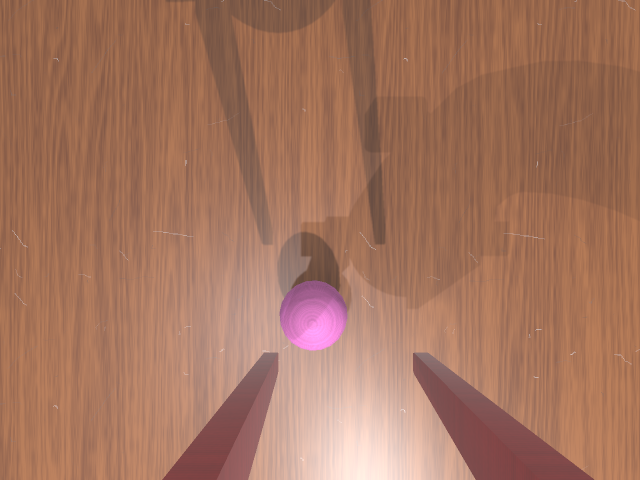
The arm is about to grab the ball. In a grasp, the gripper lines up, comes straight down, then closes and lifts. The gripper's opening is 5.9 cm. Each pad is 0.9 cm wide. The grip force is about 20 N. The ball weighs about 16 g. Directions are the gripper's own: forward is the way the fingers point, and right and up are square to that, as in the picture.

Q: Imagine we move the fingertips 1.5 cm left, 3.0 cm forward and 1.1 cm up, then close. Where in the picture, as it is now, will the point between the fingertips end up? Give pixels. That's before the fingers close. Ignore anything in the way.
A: (314, 319)

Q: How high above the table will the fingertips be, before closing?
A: 2.2 cm

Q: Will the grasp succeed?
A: Yes.

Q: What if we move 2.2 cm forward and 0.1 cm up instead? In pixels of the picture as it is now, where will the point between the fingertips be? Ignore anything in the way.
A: (342, 341)

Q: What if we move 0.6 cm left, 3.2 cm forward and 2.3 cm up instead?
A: (329, 295)
